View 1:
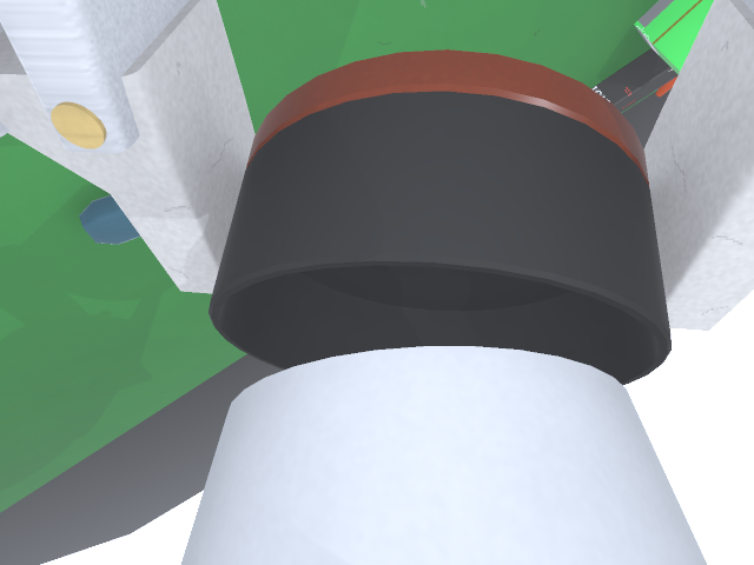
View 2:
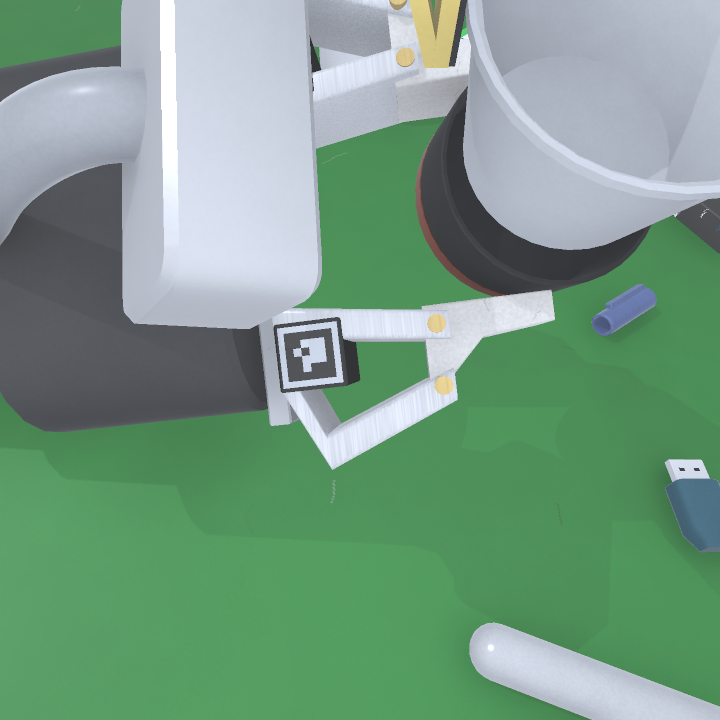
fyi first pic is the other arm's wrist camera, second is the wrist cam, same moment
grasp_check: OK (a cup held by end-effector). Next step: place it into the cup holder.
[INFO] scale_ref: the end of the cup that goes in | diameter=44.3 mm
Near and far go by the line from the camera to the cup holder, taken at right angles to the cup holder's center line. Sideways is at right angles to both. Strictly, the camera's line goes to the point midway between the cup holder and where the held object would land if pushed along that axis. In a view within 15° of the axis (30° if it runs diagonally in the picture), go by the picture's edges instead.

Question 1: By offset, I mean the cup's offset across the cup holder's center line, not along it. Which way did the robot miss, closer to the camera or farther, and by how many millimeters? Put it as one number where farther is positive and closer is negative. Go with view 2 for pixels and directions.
-2.0 mm
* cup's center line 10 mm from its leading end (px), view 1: [429, 523]
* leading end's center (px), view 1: [424, 428]
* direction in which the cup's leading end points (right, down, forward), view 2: [0.01, 0.13, 0.99]
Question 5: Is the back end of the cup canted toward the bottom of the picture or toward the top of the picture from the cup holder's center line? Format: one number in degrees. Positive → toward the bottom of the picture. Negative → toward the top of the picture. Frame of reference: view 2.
-10
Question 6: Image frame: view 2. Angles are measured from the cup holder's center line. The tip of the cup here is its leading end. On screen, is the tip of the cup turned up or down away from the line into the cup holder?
down
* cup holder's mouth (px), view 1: [426, 356]
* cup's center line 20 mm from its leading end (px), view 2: [608, 91]
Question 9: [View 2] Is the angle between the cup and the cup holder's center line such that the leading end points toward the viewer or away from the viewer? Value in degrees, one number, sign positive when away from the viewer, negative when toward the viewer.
4
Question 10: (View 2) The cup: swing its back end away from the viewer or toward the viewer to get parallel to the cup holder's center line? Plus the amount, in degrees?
4 degrees away
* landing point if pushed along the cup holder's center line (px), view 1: [429, 351]
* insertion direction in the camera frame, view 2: [-0.15, 0.03, 0.99]
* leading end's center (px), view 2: [566, 149]
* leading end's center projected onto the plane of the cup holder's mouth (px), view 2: [545, 166]
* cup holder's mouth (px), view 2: [555, 167]
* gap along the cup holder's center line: 0.93 cm
